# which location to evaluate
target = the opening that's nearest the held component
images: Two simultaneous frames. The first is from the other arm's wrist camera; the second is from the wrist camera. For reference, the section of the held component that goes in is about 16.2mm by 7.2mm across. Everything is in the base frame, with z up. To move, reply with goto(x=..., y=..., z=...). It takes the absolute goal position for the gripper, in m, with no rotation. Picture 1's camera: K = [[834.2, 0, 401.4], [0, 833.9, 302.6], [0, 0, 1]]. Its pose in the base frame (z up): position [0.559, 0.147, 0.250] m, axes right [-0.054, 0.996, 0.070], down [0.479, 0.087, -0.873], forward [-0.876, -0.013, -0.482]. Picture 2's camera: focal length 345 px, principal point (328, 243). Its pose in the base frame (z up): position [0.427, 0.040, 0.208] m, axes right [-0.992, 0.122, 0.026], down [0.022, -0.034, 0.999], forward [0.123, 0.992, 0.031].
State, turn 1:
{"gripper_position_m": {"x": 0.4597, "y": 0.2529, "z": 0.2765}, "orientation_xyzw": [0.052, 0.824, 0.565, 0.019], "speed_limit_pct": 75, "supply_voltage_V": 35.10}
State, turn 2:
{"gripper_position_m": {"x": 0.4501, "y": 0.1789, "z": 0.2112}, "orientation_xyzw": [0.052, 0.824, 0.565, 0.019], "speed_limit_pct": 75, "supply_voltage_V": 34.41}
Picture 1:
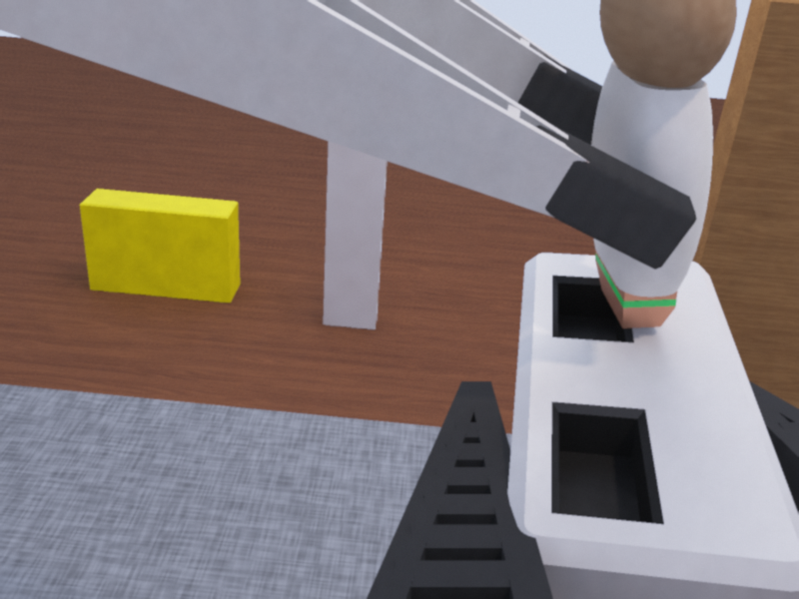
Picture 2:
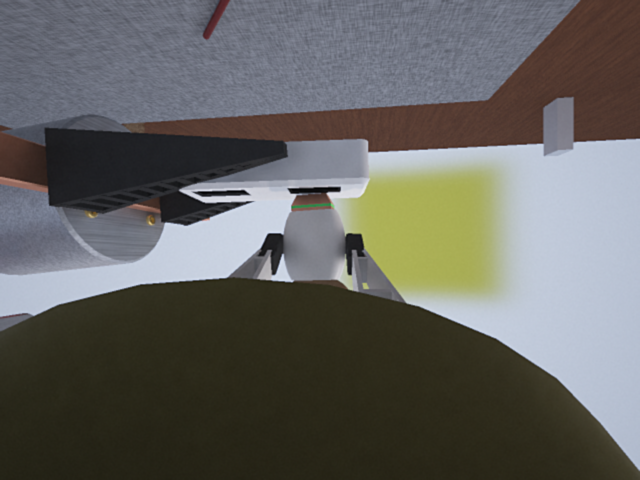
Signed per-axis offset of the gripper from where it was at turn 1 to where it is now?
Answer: {"x": -0.0096, "y": -0.0740, "z": -0.0653}
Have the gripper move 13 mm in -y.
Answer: goto(x=0.4501, y=0.1659, z=0.2112)
